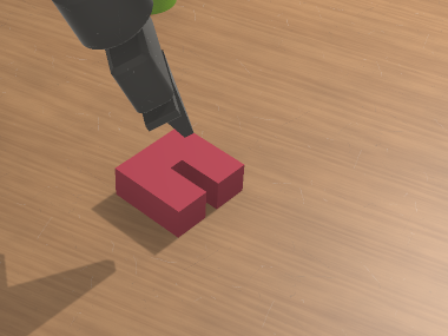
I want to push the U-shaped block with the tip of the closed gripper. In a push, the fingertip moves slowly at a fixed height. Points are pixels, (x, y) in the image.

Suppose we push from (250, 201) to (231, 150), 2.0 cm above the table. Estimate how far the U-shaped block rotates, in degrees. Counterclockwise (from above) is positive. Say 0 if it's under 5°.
31

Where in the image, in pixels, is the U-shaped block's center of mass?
(178, 178)

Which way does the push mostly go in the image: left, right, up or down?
up
